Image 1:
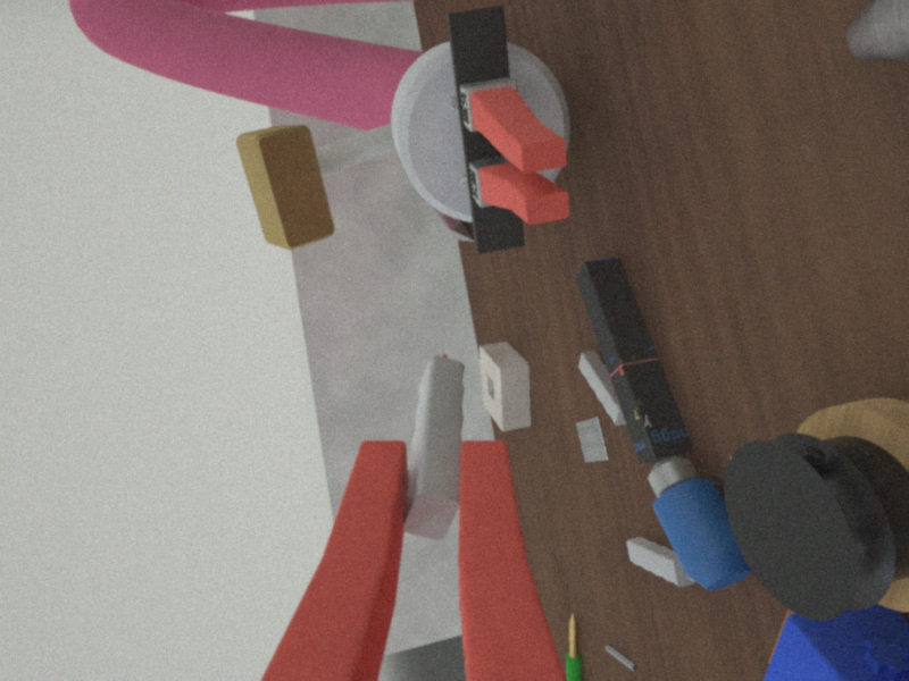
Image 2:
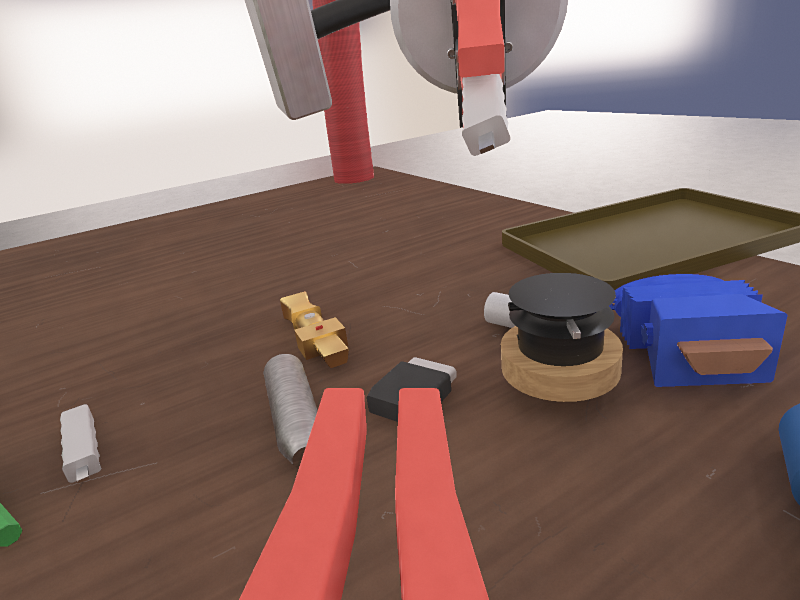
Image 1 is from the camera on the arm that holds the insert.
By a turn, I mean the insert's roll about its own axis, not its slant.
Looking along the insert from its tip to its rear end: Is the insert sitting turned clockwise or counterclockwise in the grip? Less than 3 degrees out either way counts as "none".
counterclockwise
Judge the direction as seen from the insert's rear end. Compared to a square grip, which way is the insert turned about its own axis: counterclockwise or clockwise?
clockwise
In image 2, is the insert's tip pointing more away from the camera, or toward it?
toward
